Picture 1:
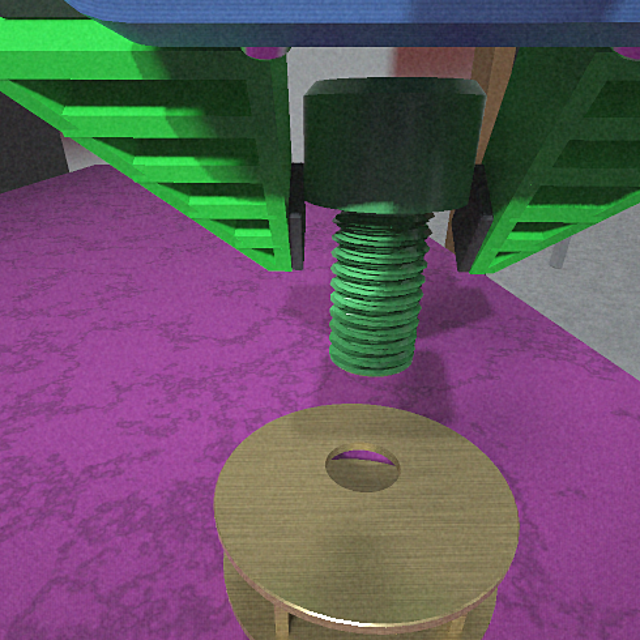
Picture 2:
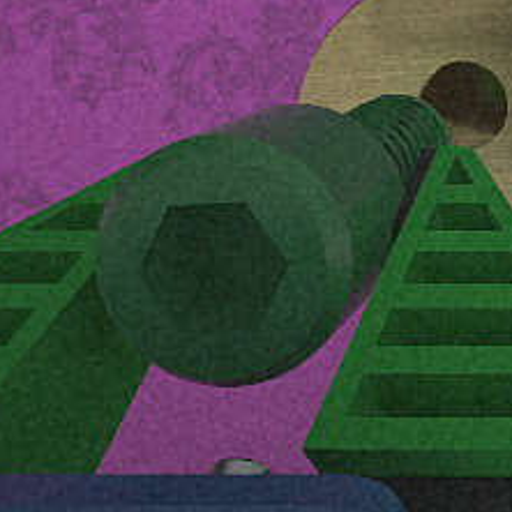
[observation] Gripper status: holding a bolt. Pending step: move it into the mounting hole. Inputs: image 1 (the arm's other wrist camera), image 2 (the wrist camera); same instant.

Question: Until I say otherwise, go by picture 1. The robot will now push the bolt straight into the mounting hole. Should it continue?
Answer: Yes. It's lined up and straight, so guide it straight in.
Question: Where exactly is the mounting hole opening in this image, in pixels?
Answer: [362, 465]
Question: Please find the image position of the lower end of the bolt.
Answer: [370, 357]
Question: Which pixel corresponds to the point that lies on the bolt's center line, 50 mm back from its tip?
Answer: [392, 102]
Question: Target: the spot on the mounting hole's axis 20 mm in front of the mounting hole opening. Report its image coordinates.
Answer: [367, 404]
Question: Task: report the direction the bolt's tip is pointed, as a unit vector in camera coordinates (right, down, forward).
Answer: [0.00, 0.85, 0.53]
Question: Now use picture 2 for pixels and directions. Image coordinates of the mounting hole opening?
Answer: [463, 105]
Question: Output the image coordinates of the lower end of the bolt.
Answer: [400, 145]
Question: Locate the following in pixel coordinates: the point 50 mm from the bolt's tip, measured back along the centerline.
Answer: [228, 258]
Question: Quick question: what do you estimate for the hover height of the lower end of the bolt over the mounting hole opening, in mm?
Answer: 33 mm
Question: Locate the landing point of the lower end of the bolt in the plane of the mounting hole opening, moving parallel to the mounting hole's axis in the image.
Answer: [462, 105]
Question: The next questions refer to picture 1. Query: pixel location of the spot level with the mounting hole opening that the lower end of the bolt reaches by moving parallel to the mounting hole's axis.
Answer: [362, 465]
